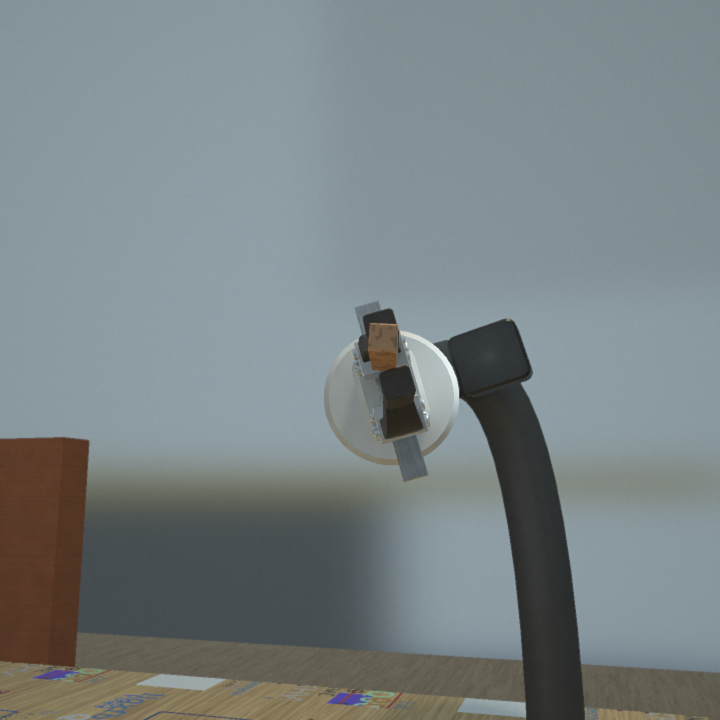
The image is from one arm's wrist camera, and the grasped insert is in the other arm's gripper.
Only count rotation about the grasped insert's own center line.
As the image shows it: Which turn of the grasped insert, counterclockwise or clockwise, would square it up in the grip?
Counterclockwise
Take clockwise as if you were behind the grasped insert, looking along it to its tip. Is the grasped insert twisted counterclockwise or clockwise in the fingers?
Counterclockwise
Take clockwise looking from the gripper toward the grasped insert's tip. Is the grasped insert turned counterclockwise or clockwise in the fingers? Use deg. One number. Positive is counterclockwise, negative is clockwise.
19
